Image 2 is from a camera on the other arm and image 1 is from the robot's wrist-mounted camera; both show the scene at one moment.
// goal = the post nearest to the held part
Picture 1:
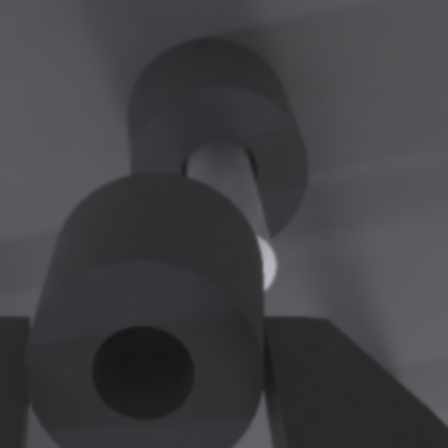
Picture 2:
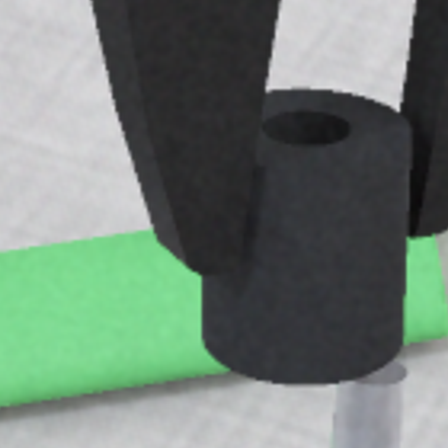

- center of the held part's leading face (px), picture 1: (157,271)
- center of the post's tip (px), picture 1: (239,266)
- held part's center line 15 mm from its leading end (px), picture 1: (147,342)
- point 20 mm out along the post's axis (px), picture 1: (258,357)
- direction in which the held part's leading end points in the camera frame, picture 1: [0.09, -0.32, 0.94]
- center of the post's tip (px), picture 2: (373,370)
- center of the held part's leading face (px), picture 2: (303,338)
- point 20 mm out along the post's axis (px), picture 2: (393,169)
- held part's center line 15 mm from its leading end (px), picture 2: (305,188)
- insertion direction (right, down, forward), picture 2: [-0.12, 0.92, 0.39]
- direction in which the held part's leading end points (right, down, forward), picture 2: [-0.06, 0.89, 0.45]
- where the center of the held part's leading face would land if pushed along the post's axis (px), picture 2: (299,379)
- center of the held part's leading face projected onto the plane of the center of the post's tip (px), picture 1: (156,254)
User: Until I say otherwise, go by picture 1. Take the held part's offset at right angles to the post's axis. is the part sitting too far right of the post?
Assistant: no
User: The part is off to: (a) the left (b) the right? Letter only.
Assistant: a
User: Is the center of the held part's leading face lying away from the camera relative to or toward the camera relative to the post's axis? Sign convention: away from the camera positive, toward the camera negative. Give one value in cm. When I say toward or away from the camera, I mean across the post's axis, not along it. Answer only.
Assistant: -0.2
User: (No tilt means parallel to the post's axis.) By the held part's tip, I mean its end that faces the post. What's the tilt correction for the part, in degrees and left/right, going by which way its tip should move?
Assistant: 5.0° left
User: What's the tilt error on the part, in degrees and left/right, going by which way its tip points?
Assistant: 5.0° right
